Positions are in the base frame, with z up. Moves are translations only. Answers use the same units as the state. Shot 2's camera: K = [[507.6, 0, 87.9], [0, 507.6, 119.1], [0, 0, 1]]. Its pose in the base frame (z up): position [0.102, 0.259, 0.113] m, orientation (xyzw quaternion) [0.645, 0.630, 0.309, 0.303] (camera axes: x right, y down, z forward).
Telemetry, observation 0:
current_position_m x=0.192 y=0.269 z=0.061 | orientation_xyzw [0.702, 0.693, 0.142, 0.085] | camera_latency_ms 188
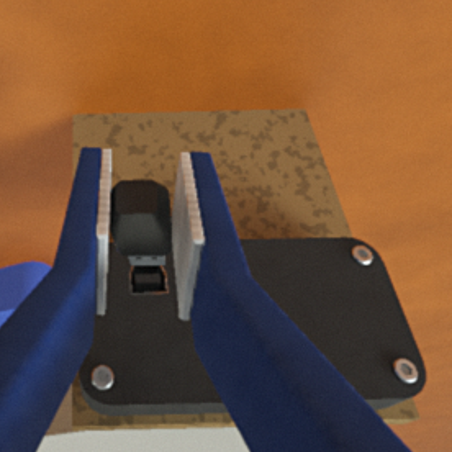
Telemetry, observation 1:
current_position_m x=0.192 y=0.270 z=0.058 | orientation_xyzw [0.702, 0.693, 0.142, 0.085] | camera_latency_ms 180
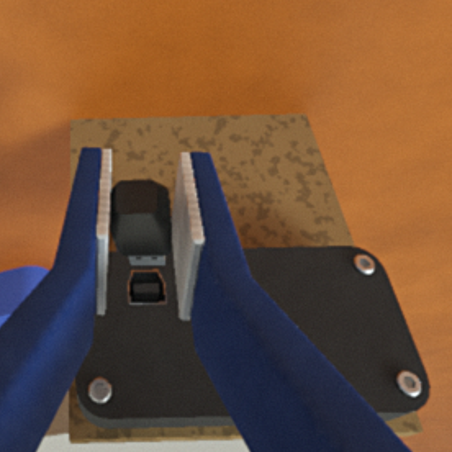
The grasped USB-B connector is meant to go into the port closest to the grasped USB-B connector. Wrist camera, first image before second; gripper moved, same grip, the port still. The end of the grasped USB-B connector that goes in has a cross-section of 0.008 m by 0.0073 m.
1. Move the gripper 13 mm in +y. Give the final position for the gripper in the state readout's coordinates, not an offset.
x=0.192 y=0.283 z=0.058

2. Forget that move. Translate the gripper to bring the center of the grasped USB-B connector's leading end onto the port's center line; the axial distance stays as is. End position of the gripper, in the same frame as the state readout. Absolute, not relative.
x=0.192 y=0.270 z=0.062

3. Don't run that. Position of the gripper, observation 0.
x=0.192 y=0.269 z=0.061
